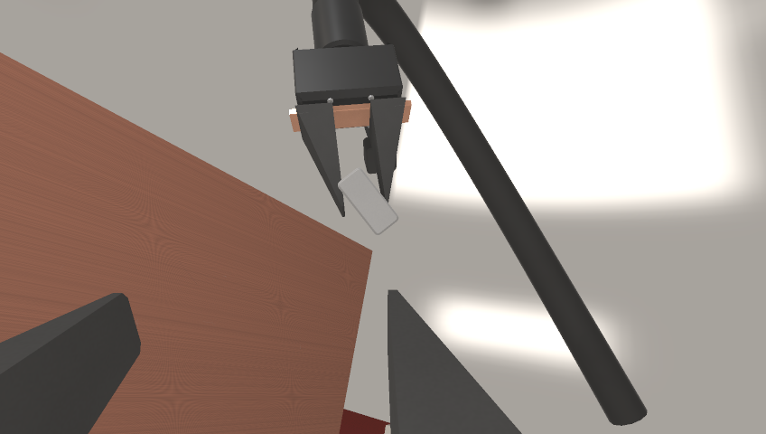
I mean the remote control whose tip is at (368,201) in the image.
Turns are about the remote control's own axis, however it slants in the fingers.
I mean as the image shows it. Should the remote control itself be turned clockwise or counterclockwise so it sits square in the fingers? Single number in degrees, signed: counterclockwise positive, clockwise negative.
-32

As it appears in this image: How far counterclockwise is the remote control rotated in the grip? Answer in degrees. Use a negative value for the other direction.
32
